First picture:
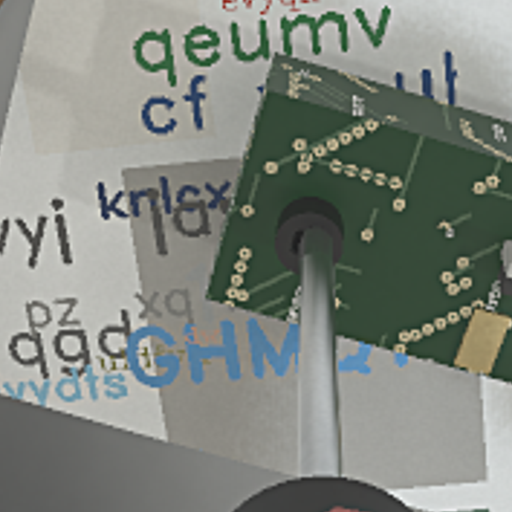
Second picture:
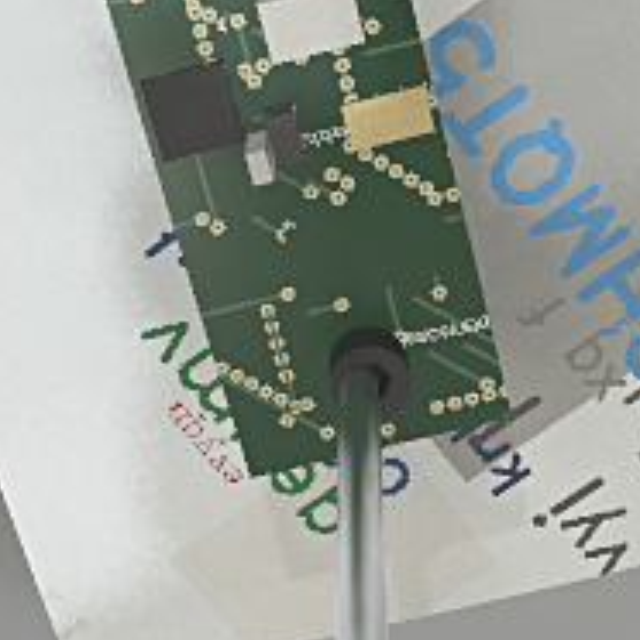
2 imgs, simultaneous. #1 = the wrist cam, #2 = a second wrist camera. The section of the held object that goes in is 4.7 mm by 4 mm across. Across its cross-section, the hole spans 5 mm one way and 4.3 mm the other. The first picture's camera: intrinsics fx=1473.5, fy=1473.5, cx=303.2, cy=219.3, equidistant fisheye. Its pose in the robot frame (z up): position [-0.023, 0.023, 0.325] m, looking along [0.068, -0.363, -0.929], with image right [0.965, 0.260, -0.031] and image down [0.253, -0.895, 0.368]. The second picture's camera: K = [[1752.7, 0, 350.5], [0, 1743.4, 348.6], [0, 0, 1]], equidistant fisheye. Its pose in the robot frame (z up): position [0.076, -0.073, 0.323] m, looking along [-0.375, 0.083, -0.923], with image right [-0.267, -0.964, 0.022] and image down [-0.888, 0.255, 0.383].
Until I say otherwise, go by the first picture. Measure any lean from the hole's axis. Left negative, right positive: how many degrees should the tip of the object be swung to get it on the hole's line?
2°
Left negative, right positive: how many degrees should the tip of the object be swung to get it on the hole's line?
2°
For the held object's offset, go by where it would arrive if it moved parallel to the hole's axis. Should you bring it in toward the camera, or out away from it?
Out away from it
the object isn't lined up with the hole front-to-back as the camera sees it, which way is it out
forward, toward the camera
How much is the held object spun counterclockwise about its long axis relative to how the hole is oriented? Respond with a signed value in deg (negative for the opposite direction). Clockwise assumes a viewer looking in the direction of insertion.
-4
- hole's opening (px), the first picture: (309, 245)
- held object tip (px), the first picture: (315, 240)
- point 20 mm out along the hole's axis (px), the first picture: (304, 304)
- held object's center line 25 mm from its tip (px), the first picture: (317, 314)
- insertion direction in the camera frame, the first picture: [0.03, -0.37, 0.93]
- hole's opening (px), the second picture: (370, 384)
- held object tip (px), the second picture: (359, 383)
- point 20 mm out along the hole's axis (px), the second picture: (376, 457)
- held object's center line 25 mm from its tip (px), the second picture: (360, 472)
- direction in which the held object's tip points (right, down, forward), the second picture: [0.00, -0.36, 0.93]
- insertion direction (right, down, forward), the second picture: [-0.02, -0.38, 0.92]
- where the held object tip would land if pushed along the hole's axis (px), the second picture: (358, 381)
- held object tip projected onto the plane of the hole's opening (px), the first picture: (316, 238)
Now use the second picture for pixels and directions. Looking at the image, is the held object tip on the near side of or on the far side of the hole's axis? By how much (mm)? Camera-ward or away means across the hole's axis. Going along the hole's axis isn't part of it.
0 mm
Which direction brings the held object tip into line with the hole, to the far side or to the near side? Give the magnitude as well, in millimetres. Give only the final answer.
0 mm
